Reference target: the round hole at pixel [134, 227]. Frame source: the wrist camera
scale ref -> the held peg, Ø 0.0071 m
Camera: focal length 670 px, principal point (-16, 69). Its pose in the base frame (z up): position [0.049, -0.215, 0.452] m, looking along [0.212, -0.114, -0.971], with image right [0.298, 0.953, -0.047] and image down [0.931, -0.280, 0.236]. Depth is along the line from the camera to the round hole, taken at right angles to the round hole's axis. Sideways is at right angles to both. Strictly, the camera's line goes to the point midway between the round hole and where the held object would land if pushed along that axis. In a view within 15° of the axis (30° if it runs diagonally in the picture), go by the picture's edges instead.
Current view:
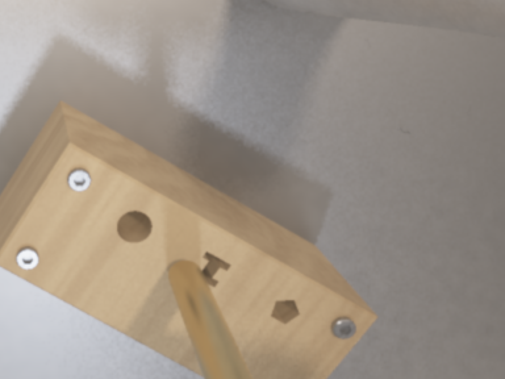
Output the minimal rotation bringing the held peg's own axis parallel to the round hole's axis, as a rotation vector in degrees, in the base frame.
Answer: [-2, 5, 0]

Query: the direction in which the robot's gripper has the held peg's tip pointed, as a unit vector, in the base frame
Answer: [0.09, 0.03, -1.00]

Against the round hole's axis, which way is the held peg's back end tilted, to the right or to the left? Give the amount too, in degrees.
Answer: 1 degree left

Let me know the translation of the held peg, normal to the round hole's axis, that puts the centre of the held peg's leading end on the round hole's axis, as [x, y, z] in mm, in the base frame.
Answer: [-12.5, -7.3, 0.0]

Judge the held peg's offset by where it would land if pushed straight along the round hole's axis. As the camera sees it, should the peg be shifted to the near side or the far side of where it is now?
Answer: the near side

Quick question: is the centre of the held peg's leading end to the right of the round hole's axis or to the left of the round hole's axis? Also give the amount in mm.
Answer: 5.8 mm right

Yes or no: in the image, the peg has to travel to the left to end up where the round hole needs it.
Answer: Yes

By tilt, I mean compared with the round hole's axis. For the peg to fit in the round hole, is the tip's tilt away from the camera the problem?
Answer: Yes

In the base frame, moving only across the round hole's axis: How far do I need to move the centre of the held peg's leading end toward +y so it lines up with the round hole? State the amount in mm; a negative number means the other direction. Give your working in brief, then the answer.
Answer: Move to the right ≈ -5.8 mm, along [-0.11, 0.99, 0.00]
Move away from the viewer ≈ -13.2 mm, along [0.99, 0.11, 0.00]
y: -5.8 × 0.99 + -13.2 × 0.11 = -7.2 mm
=> -7.2
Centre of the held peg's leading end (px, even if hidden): (184, 274)
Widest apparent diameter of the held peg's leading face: 27 px
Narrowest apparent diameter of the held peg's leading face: 25 px
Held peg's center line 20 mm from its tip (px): (206, 326)
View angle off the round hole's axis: 28 degrees
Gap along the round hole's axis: 1.7 mm
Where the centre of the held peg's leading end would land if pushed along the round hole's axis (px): (183, 270)
